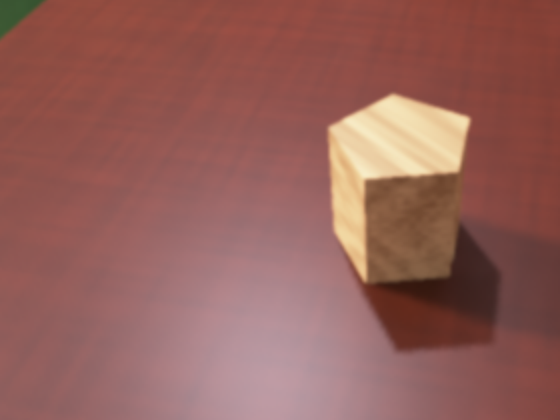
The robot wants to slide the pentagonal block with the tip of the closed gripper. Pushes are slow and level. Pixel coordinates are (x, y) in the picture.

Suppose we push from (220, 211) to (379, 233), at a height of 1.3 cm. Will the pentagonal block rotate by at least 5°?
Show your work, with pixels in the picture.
In the picture, it goes mostly right.
The center of mass is at (401, 191). Projected to the push's height, it's at (400, 206).
The push's line passes below the center of mass.
Pushing right, below the center of mass, turns it counterclockwise.
Answer: Yes
